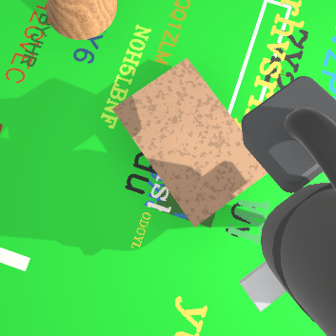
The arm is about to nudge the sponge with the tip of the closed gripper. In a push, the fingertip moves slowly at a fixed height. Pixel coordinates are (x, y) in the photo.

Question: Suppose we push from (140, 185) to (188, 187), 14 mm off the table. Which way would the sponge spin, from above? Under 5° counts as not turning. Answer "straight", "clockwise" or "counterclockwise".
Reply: counterclockwise
